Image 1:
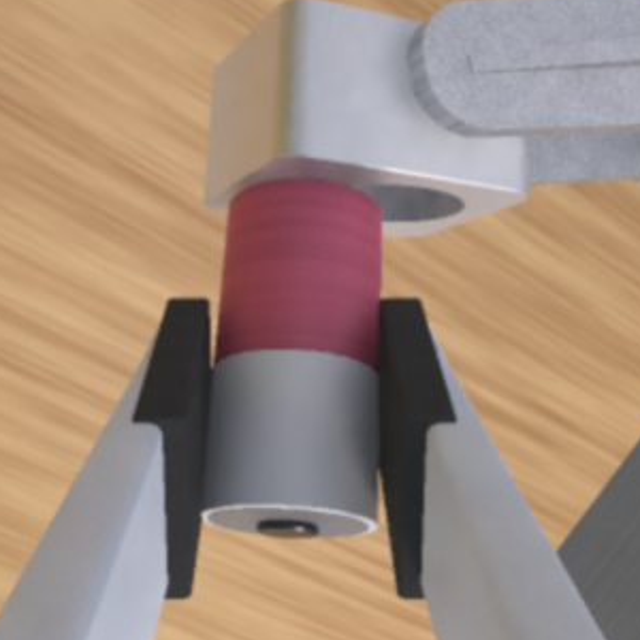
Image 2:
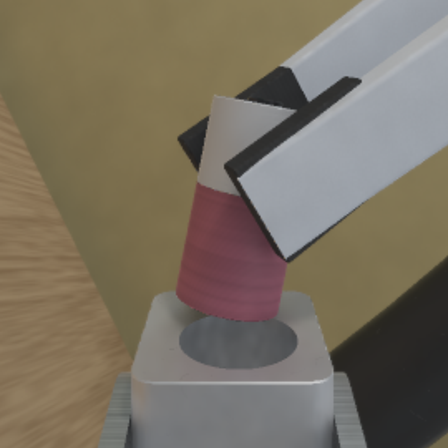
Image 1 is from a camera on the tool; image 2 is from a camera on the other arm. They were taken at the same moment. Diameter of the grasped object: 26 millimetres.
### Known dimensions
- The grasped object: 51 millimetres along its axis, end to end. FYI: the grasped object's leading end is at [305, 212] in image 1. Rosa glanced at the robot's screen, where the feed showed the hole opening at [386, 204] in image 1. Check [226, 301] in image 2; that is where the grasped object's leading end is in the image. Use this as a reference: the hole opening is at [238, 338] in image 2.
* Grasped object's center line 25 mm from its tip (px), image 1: [297, 356]
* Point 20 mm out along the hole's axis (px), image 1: [383, 321]
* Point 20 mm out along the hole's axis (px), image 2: [238, 252]
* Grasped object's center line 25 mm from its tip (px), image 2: [245, 203]
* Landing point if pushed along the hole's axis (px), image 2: [226, 312]
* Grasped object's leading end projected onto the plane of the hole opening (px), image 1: [305, 196]

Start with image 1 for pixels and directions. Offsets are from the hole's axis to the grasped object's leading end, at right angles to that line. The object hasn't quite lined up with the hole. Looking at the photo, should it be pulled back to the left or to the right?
It should be pulled back to the right.

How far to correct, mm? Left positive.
-13.7 mm

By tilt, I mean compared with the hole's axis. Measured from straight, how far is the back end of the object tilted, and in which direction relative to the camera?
12°, toward the camera

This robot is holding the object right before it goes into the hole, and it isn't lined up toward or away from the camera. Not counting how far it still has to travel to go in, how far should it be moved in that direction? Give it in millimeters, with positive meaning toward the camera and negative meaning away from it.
-3.3 mm

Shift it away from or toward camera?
Away
